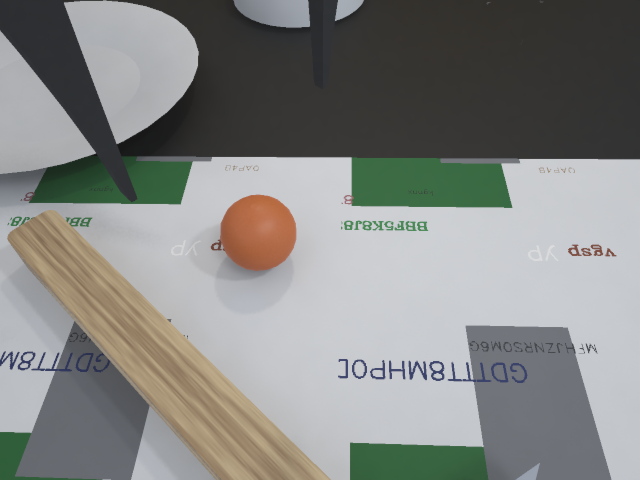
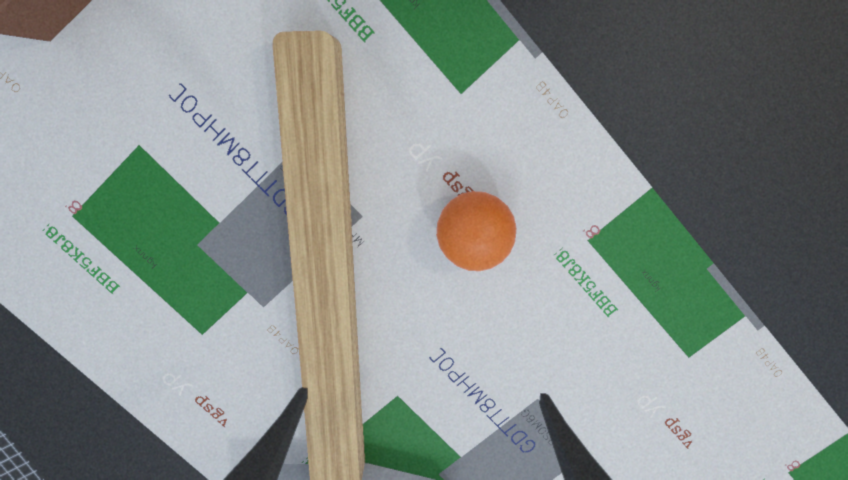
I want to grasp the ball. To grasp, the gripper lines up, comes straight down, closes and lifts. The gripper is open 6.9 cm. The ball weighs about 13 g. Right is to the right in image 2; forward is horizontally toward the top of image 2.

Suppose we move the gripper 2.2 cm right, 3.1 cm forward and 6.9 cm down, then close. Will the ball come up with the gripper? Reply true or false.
false

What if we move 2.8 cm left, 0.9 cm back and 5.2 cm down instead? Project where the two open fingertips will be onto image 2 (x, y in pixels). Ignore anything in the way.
(267, 341) and (440, 345)

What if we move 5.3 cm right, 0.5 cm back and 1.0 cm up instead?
(489, 428) and (735, 434)

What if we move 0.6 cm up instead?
(303, 403) and (543, 409)
